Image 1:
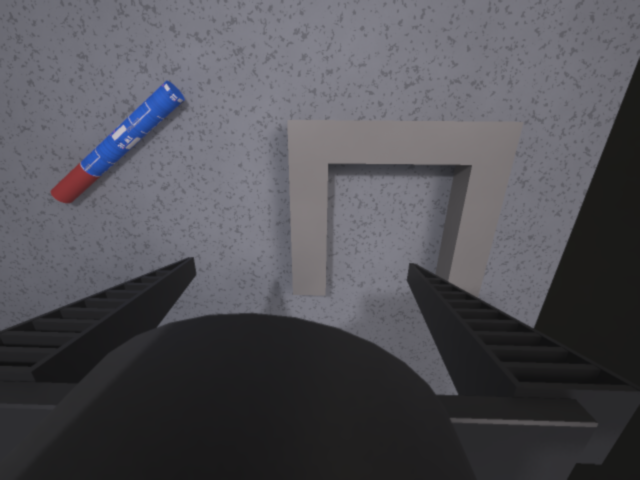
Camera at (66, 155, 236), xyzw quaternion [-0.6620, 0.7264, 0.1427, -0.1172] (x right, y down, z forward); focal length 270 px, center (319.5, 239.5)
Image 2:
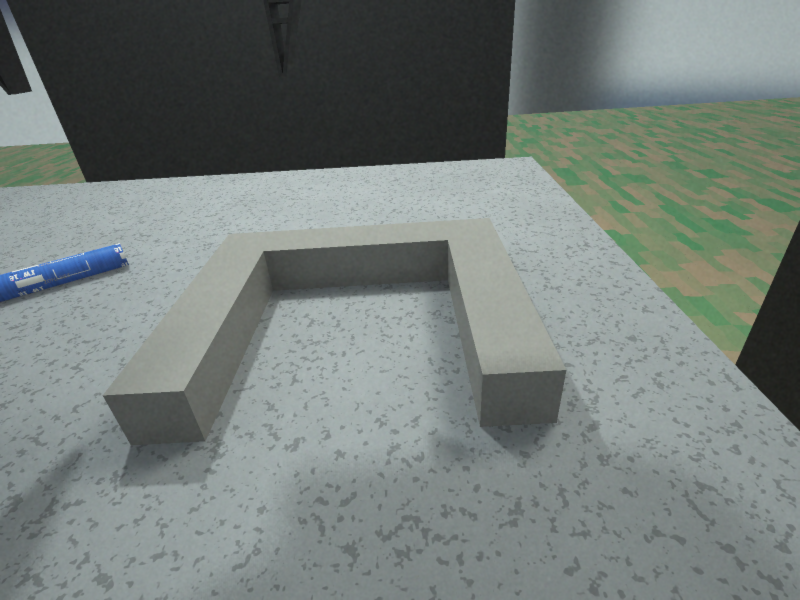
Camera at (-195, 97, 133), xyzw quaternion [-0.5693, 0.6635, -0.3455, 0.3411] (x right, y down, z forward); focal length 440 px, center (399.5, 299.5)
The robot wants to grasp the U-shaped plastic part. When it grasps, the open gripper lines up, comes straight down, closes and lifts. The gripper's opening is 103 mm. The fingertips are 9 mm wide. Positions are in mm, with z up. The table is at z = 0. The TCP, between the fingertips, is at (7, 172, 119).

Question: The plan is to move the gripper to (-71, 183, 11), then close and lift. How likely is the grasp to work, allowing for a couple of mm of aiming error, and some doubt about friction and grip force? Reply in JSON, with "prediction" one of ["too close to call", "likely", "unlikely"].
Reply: {"prediction": "too close to call"}
